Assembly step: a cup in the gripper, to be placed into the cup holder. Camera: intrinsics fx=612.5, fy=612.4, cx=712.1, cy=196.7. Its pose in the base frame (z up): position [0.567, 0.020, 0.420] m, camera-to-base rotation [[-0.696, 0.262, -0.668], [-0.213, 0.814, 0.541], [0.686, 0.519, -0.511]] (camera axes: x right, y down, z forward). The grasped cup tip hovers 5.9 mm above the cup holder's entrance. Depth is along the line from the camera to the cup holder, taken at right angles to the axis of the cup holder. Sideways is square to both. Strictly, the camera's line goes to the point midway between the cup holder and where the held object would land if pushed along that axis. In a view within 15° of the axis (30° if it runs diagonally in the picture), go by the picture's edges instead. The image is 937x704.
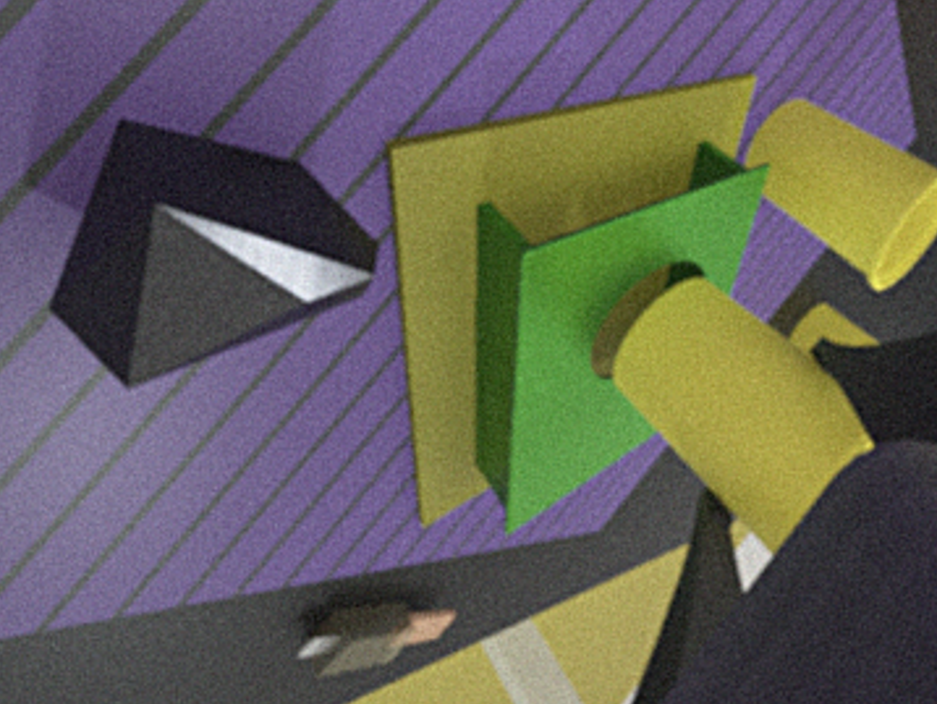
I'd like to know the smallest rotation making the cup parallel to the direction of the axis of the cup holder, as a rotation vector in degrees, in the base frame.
[-1, 2, 0]

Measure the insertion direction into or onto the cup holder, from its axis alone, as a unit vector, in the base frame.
[0.00, 0.00, -1.00]

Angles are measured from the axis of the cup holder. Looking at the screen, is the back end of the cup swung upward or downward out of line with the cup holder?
upward

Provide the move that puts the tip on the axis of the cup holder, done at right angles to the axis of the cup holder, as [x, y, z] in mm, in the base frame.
[-0.1, 0.3, 0.0]

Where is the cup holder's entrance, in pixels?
[651, 321]

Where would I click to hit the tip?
[666, 335]

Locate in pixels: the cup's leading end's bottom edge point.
[619, 388]

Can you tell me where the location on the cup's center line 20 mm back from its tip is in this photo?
[724, 386]

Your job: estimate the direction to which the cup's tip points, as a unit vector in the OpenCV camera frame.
[-0.72, -0.50, 0.49]

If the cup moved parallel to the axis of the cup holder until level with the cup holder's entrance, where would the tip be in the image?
[651, 320]
